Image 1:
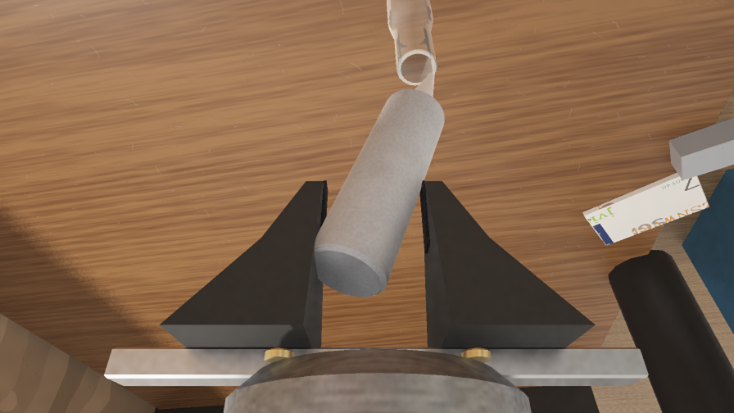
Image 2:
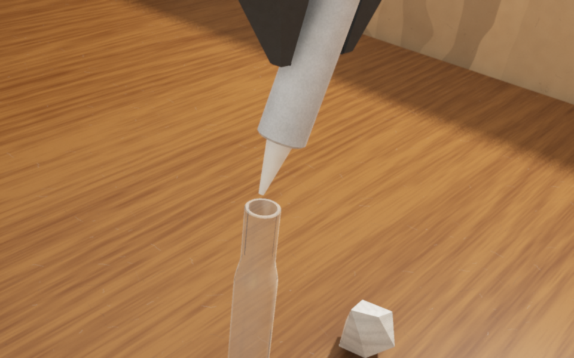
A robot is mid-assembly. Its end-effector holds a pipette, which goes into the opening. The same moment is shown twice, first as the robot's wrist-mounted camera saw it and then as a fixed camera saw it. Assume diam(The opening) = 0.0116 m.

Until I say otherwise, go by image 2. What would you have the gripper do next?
Tilt the pipette's tail end 14° to the left and 13° nearer to the camera, pivoting on its leading end. Shift the pipette 1.1 mm to the right and 4.7 mm further from the camera. Then guide it straight in.
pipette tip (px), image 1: [431, 75]
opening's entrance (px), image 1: [416, 68]
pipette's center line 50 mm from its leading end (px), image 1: [388, 174]
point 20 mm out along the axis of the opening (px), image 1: [421, 101]
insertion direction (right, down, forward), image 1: [0.00, -0.75, 0.66]
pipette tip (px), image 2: [261, 193]
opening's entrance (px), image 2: [262, 207]
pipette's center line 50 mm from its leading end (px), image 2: [306, 69]
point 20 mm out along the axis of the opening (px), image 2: [267, 163]
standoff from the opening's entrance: 9.1 mm
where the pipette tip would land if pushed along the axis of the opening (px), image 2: [259, 213]
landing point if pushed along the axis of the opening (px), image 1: [428, 61]
